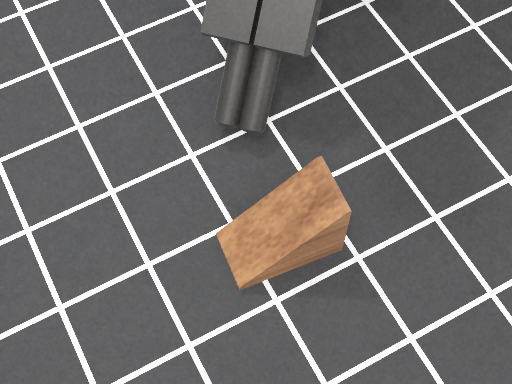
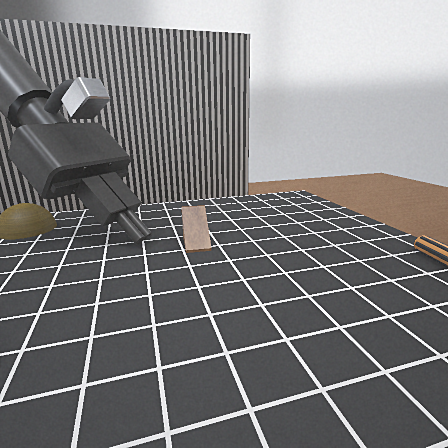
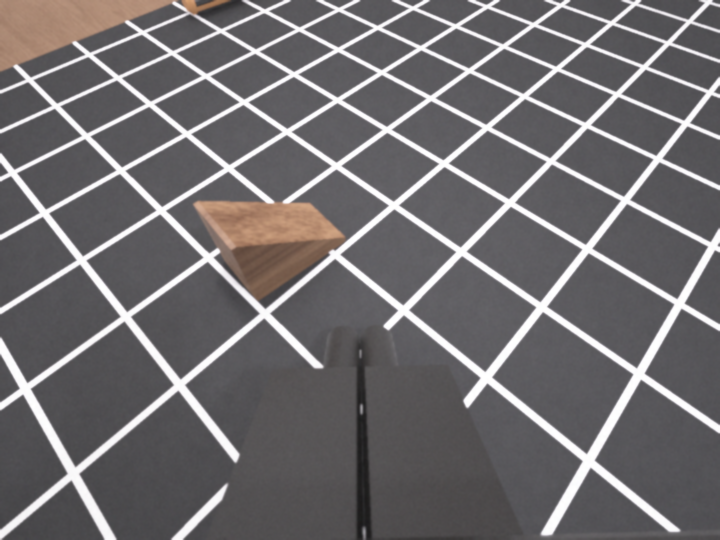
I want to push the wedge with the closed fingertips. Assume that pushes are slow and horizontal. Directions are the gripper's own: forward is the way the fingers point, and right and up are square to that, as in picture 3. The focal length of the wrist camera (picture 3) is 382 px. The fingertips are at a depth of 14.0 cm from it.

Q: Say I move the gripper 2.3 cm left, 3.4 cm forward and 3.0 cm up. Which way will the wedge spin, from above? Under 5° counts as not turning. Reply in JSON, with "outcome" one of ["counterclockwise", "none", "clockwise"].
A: {"outcome": "counterclockwise"}
